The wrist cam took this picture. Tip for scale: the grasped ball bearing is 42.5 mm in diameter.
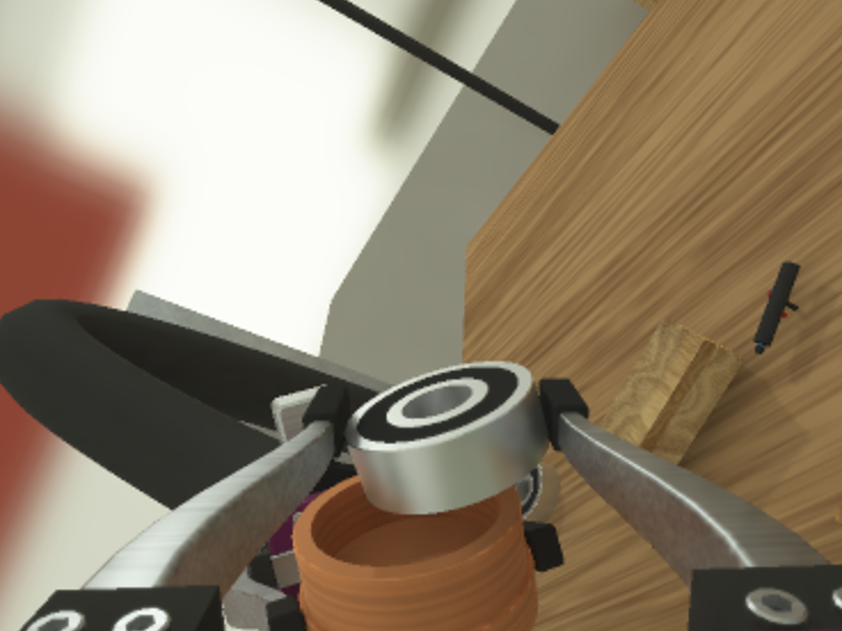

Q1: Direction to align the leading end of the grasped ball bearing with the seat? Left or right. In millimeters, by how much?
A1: Left, 13 mm

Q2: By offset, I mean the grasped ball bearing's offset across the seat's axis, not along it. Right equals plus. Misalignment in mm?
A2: 13 mm

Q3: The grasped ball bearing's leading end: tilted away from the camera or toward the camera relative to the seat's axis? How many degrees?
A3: Away, 1 degree

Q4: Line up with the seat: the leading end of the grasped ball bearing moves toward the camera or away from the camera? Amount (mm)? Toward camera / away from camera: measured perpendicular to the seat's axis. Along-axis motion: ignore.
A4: Toward, 1 mm

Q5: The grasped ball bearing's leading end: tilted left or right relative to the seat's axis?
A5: Right

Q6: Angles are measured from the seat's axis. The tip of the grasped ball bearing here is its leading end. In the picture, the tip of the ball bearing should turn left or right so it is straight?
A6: left

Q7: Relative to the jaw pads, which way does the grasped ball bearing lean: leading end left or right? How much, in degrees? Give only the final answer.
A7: Right, 15 degrees
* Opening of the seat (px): (406, 510)
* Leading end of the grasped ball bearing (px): (455, 458)
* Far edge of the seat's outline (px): (403, 469)
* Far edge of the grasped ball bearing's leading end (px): (446, 423)
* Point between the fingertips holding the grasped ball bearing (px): (444, 402)
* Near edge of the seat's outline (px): (410, 564)
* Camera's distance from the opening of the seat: 15.0 cm
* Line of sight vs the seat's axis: 62 degrees
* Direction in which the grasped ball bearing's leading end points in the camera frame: [0.29, 0.91, 0.30]
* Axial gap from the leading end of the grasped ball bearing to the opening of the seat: 10 mm
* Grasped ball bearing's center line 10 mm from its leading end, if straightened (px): (449, 416)
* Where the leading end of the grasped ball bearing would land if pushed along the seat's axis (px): (461, 500)
